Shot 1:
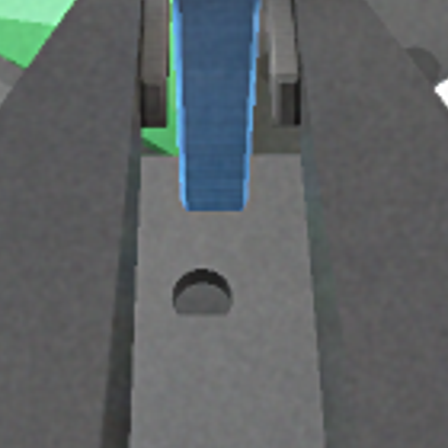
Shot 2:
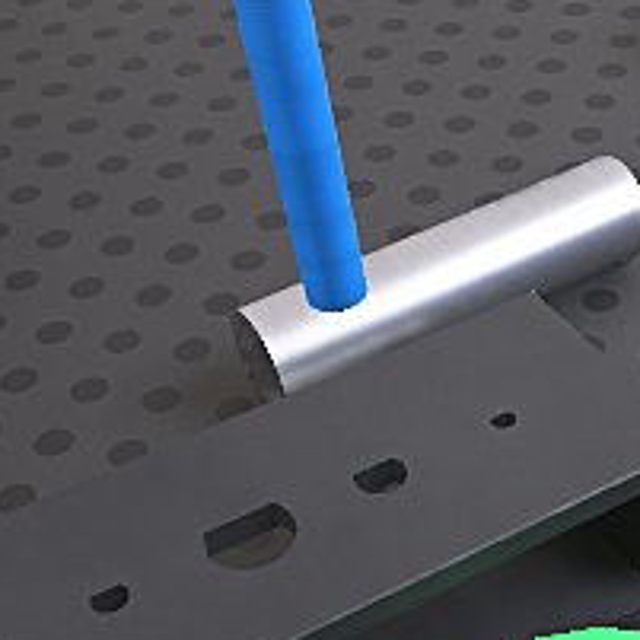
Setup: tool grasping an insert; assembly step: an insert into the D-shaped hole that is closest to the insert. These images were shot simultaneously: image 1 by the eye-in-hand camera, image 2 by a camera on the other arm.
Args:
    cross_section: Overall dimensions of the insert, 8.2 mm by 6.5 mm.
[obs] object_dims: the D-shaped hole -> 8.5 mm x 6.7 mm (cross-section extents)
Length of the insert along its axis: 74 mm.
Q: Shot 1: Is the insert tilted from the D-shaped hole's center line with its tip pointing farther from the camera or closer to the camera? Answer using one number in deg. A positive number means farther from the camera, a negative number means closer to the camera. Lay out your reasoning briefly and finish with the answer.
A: Tip at [214, 193]
30 mm back along its center line: [215, 93]
If it were straight, that would be at [211, 68]
The difference has a component of 24.2 px closer to the camera
At about 8.26 px/mm, that's 24.2 / 8.26 = 2.9 mm
Its rear end leans asin(2.9 / 30) = 6° that way, so its tip points farther from the camera
Answer: +6

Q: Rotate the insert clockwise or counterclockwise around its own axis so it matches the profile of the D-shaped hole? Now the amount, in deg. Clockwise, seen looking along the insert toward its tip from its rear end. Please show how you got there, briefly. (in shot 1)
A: Across its tip, its midline runs from [184, 193] to [244, 193]
Matched to the D-shaped hole, that would run from [184, 193] to [244, 193]
So it's rolled about 0°
Answer: 0 degrees

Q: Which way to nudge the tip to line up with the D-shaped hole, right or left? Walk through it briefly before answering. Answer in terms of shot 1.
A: Tip at [214, 193], D-shaped hole at [202, 297]
Gap along the axis ≈ 33.1 mm
Pushed straight in, it lands at [216, 298]
Its miss has a component of 14.1 px right
Scale that way ≈ 7.15 px/mm
Offset = 14.1 / 7.15 = 2.0 mm
Answer: left

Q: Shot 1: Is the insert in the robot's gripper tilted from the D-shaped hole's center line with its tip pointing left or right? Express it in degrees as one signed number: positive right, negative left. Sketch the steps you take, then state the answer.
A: Tip at [214, 193]
30 mm back along its center line: [215, 93]
If it were straight, that would be at [211, 68]
The difference has a component of 2.9 px right
At about 9.44 px/mm, that's 2.9 / 9.44 = 0.3 mm
Its rear end leans asin(0.3 / 30) = 1° that way, so its tip points left
Answer: -1
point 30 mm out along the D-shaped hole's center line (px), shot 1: [198, 203]
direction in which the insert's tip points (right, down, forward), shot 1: [0.03, 0.53, 0.85]
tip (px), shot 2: [338, 297]
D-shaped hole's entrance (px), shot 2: [380, 475]
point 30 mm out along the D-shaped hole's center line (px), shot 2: [354, 312]
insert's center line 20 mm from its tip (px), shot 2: [305, 150]
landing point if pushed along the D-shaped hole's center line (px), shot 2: [369, 479]
